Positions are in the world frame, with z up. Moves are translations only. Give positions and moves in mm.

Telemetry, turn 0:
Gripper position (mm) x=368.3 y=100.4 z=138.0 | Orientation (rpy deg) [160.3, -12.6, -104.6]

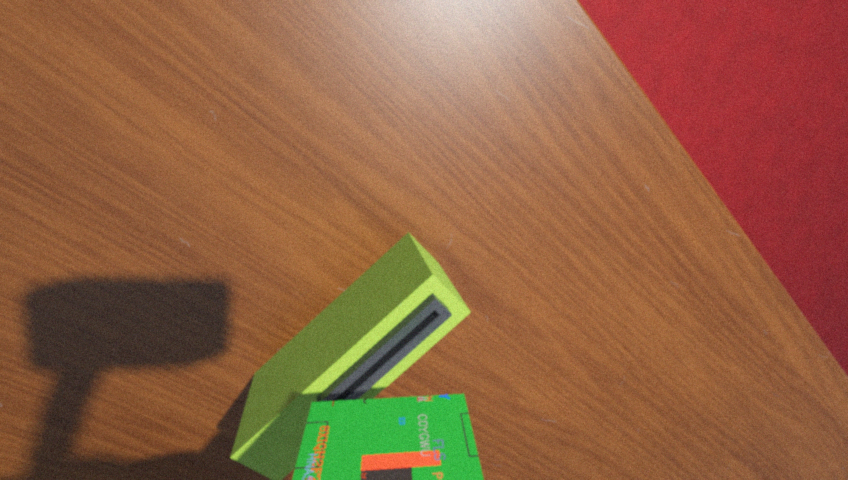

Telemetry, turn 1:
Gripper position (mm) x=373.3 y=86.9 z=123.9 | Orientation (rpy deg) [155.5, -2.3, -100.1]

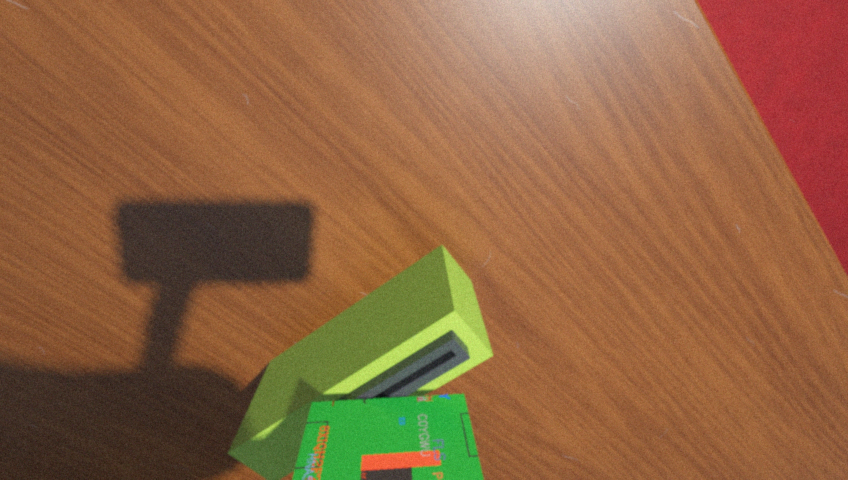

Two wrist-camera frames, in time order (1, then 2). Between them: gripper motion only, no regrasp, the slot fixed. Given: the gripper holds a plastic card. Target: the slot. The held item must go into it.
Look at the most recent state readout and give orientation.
[155.5, -2.3, -100.1]
